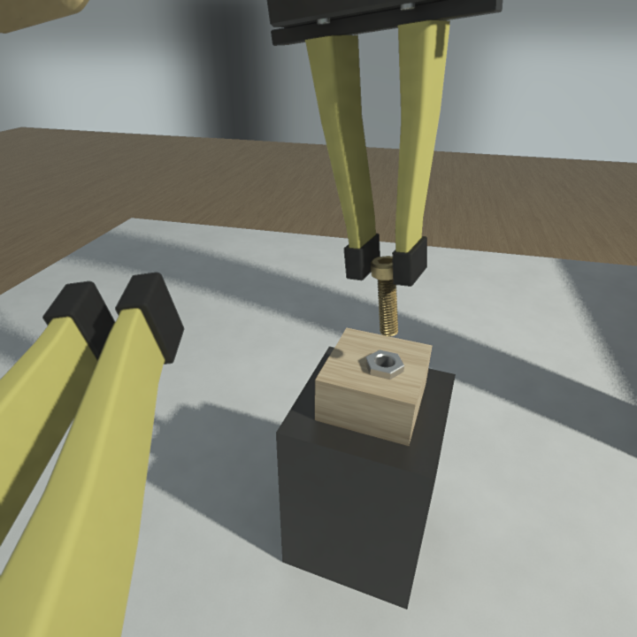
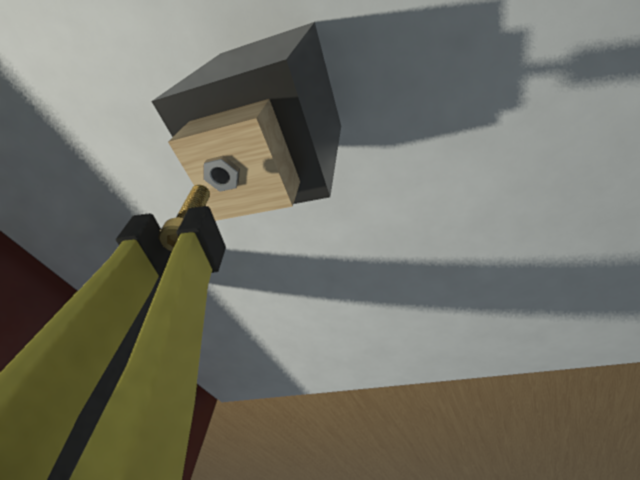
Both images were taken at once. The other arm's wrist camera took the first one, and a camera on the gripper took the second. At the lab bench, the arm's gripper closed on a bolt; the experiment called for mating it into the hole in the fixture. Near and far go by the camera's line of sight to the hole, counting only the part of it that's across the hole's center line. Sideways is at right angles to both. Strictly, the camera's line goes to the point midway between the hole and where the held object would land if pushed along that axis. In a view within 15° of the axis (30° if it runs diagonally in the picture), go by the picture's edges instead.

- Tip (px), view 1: (389, 332)
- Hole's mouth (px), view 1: (384, 360)
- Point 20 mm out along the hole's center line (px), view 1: (388, 331)
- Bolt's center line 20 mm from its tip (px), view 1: (387, 299)
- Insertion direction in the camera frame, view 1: [-0.01, 0.85, 0.52]
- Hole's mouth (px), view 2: (220, 176)
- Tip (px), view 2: (201, 192)
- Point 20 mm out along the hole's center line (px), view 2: (207, 195)
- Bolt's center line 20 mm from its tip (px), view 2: (190, 213)
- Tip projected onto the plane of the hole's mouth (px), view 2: (215, 171)
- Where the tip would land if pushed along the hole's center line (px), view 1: (385, 364)
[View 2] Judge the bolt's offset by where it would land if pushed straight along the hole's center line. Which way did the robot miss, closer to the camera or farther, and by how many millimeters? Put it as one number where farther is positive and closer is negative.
-1.2 mm
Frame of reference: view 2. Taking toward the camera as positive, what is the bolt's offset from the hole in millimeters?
1.2 mm
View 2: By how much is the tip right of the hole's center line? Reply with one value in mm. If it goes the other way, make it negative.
-3.7
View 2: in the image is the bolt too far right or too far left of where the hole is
too far left
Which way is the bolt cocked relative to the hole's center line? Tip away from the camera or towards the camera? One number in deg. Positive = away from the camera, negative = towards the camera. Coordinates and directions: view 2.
6
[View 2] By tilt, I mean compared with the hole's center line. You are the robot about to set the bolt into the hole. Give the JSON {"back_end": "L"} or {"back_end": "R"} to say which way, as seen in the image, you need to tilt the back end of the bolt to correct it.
{"back_end": "L"}
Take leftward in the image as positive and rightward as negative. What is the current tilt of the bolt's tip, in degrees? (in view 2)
4°
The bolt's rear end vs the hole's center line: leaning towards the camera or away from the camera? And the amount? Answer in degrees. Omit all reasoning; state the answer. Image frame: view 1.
1° away
